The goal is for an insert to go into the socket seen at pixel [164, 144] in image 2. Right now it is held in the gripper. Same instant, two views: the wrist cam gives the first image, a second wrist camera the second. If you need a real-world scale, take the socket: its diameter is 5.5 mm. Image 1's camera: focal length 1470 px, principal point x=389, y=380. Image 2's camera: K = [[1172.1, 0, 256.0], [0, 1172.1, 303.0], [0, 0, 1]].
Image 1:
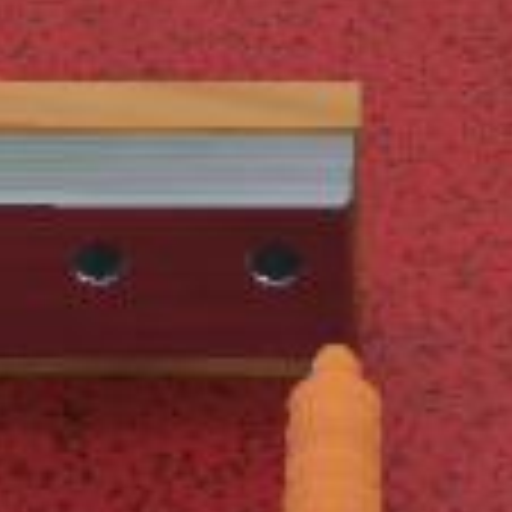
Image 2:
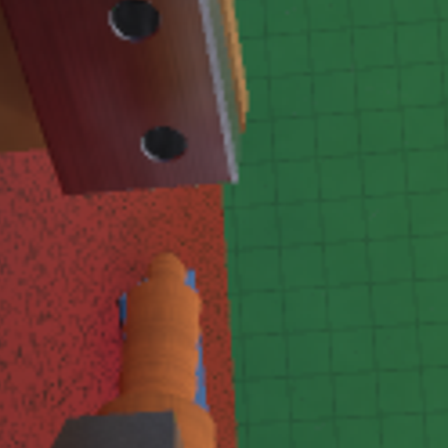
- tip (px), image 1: x=336, y=354
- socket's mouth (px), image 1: x=275, y=262
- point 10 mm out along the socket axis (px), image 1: x=270, y=327
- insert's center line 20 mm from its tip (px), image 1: x=332, y=509
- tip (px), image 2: x=166, y=260
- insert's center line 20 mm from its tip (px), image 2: x=156, y=390
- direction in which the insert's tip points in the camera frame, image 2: [0.01, -0.75, 0.66]
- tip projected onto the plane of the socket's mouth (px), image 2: x=172, y=183
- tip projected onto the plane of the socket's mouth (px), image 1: x=338, y=263
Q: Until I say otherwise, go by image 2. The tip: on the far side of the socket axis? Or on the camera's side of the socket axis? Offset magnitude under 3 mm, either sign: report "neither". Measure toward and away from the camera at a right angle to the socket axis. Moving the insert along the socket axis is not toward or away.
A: far side
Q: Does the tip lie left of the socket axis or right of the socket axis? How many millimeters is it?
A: right, 1.5 mm
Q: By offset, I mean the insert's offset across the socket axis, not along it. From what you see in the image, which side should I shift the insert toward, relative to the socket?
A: The left
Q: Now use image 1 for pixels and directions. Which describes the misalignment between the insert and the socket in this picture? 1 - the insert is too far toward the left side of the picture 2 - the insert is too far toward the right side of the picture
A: 2
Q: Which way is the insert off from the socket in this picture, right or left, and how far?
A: Right, 6.7 mm
